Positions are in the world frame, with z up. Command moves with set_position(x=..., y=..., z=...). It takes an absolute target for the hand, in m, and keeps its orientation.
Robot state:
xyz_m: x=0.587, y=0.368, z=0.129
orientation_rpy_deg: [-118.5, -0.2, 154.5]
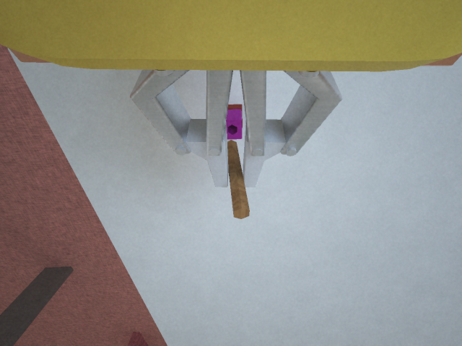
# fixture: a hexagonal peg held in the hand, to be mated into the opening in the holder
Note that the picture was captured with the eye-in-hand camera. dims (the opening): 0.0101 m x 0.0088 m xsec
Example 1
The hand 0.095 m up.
set_position(x=0.587, y=0.368, z=0.224)

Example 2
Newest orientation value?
[-118.5, -0.2, 154.5]
